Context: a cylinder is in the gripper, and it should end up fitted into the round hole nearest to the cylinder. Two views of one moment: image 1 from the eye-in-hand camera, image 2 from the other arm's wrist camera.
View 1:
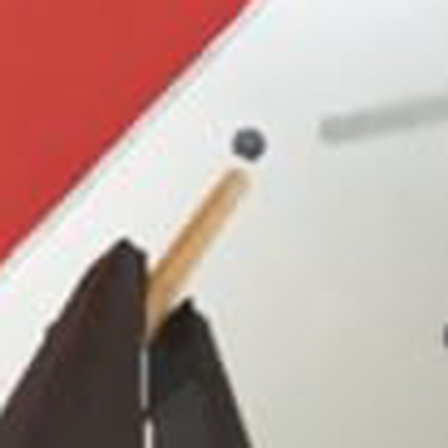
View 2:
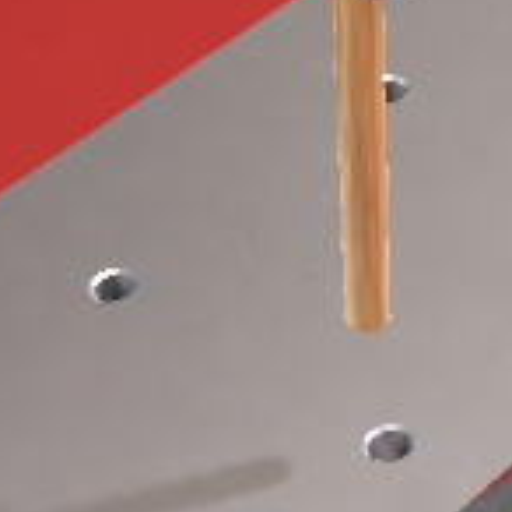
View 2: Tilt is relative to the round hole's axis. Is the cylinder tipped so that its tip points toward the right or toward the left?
Its tip points toward the left.
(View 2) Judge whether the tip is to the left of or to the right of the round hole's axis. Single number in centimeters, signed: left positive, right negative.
-0.07
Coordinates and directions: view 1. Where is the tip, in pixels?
(235, 182)
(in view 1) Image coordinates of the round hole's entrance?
(248, 145)
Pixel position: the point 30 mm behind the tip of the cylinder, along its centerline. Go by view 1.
(176, 267)
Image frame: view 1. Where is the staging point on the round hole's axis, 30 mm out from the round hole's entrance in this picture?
(233, 219)
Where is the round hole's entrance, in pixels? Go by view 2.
(389, 442)
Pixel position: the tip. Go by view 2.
(367, 317)
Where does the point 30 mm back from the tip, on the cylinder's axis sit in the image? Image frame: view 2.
(359, 54)
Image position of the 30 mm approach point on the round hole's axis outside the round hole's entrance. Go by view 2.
(334, 205)
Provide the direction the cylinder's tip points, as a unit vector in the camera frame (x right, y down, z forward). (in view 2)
[-0.11, 0.74, 0.66]
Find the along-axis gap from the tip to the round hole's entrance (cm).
1.66 cm
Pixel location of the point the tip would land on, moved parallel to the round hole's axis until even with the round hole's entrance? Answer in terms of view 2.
(396, 443)
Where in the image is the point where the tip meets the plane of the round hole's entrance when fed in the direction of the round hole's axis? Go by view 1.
(243, 143)
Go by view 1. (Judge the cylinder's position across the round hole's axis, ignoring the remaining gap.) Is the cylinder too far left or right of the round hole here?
left
